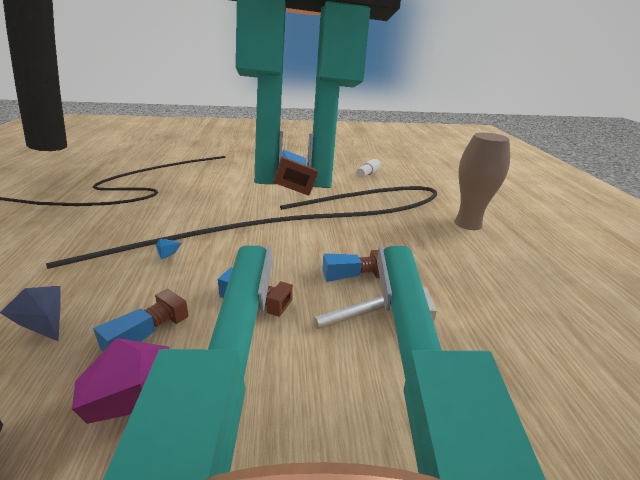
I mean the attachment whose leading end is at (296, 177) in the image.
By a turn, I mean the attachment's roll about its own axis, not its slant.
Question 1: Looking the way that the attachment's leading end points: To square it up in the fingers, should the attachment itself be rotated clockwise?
yes

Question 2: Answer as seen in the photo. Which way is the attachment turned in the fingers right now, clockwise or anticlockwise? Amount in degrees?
clockwise, 17°
